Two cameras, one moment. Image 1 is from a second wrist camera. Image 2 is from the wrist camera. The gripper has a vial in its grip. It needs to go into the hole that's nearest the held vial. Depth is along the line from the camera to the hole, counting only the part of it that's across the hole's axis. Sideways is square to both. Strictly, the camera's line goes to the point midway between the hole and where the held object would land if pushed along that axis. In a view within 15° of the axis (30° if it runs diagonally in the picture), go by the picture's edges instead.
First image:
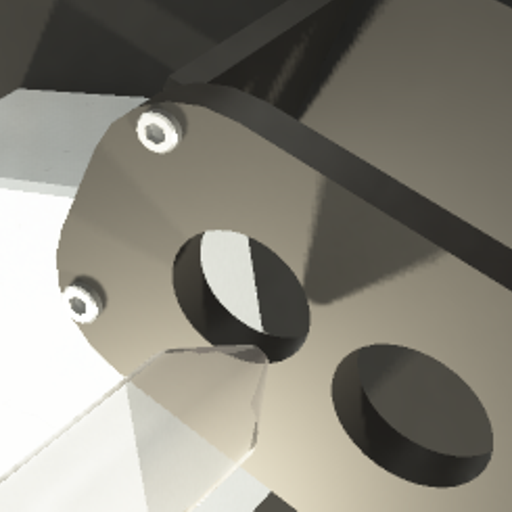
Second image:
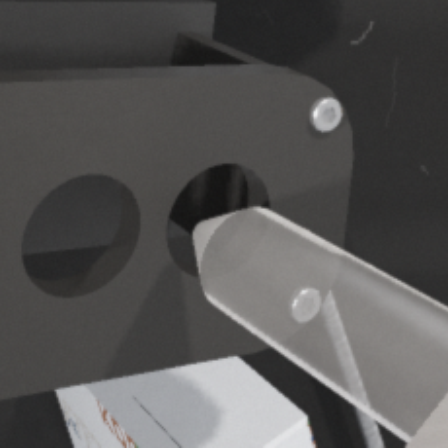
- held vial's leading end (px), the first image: (254, 358)
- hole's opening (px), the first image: (238, 297)
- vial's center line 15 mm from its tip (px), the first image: (170, 431)
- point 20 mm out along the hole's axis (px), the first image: (134, 387)
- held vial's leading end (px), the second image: (203, 232)
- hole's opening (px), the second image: (219, 220)
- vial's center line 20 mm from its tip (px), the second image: (289, 286)
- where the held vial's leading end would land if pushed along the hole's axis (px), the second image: (183, 218)
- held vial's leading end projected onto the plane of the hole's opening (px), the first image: (281, 333)

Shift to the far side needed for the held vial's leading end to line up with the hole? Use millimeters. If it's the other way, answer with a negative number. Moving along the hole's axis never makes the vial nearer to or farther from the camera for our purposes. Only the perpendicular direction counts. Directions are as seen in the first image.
0.5

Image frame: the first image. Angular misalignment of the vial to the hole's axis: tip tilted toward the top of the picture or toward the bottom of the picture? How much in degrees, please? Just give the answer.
down, 2 deg

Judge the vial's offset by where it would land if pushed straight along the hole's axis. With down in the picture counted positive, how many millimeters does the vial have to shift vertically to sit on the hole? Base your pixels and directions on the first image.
-5.0 mm

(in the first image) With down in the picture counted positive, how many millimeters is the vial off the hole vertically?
5.0 mm

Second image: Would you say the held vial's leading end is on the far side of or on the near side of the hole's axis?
near side

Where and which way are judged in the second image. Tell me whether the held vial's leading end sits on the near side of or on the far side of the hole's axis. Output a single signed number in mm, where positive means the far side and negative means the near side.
-4.5
